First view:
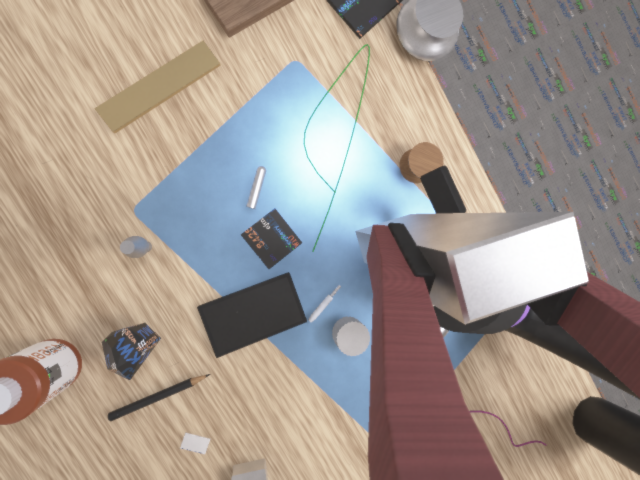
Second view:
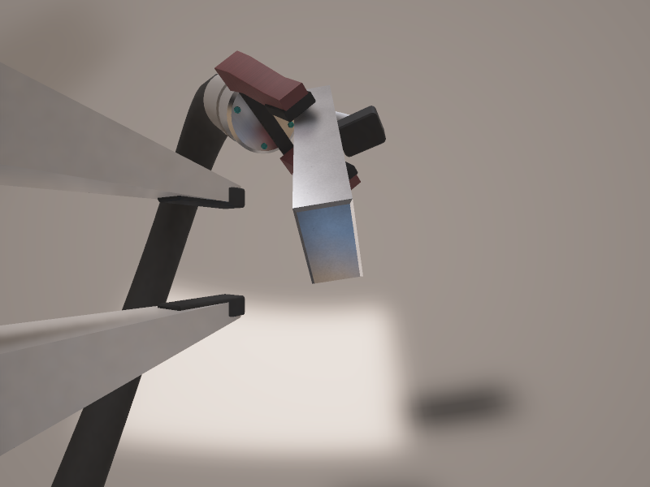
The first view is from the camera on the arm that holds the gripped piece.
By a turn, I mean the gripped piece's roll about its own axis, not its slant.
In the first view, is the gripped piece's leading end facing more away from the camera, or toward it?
away
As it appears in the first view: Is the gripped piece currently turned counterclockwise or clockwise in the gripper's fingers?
counterclockwise
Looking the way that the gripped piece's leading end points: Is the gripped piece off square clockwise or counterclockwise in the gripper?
counterclockwise
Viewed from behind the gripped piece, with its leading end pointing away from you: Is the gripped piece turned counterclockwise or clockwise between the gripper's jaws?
counterclockwise
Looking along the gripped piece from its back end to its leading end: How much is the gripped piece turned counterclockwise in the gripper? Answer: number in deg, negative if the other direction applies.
+21
